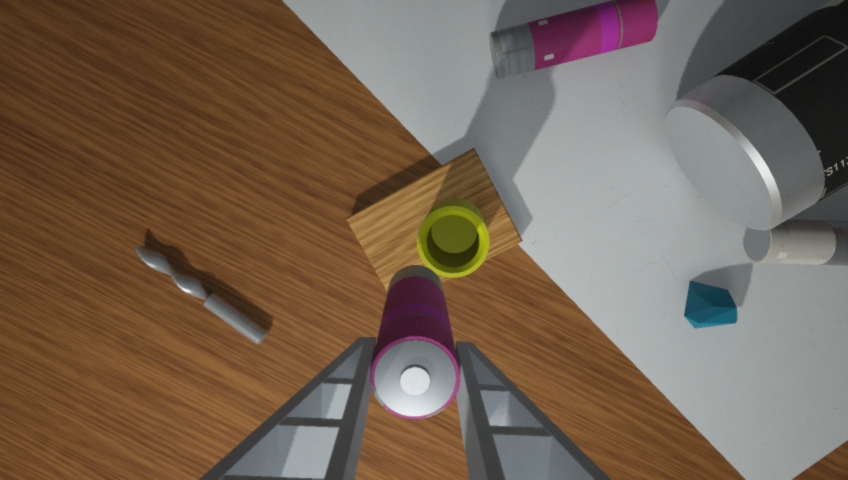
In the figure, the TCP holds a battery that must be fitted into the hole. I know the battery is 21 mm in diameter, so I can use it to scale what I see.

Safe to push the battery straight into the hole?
Not yet. Swing the battery's back end 5.6° left, pivoting on its leading end. Shift the battery 14 mm right and 16 mm up in the image. Then slide it straight in.
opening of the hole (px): [452, 242]
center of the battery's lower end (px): [415, 291]
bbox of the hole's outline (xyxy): [426, 215, 479, 268]
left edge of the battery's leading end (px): [388, 291]
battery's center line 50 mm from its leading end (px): [415, 344]
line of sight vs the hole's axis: 10.0°
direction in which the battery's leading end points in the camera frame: [-0.02, -0.18, 0.98]

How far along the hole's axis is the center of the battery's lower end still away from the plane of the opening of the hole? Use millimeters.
Can't tell exactly from nearly end-on: probably 11 to 31 mm. A side view would settle it.
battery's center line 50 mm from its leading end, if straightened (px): [397, 342]
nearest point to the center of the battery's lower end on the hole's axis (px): [452, 249]
